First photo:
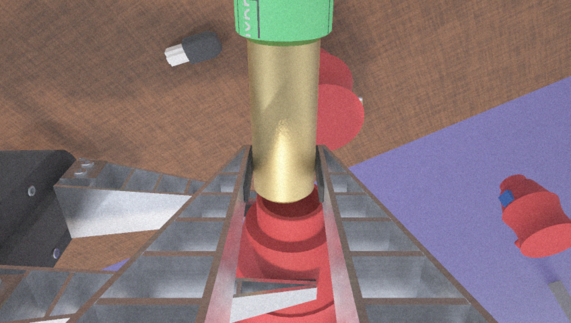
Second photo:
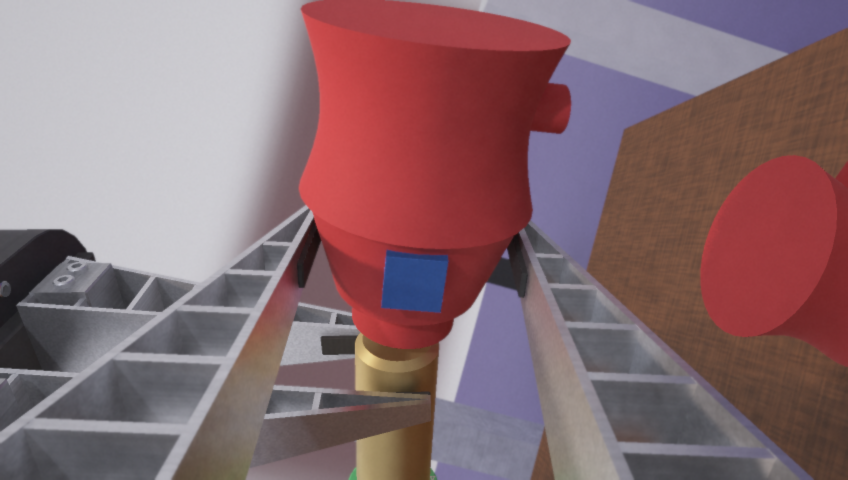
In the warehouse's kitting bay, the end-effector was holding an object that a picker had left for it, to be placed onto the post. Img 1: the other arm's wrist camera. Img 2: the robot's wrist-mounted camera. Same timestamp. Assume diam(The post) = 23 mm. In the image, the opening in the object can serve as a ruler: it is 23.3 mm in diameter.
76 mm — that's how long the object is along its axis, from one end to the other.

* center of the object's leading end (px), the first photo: x=291, y=197
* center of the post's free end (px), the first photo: x=284, y=188
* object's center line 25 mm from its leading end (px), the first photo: x=290, y=242
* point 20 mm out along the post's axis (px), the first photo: x=284, y=228
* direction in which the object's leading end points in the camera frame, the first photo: [0.01, -0.83, -0.56]
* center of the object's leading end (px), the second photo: x=402, y=317
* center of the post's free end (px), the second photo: x=397, y=338
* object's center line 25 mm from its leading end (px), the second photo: x=412, y=236
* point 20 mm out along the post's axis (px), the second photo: x=399, y=275
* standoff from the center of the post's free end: 5.1 mm
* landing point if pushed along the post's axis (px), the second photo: x=402, y=332
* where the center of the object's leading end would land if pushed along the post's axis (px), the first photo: x=291, y=186
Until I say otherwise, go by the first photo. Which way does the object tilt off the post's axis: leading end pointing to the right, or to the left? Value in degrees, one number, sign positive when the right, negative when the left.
1
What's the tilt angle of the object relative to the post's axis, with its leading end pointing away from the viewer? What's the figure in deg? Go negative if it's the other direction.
-4
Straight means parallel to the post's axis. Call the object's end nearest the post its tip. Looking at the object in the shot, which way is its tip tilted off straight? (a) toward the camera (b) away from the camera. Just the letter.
a
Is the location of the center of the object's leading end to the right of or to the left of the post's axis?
right
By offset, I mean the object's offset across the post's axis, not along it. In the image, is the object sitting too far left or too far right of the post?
Right
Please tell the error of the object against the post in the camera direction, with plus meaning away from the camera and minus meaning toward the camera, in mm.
+1.3 mm
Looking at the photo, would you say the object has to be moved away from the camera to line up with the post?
No
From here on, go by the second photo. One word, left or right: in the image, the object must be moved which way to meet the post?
left
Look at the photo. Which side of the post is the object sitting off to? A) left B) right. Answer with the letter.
B
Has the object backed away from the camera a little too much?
Yes
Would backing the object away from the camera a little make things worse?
Yes
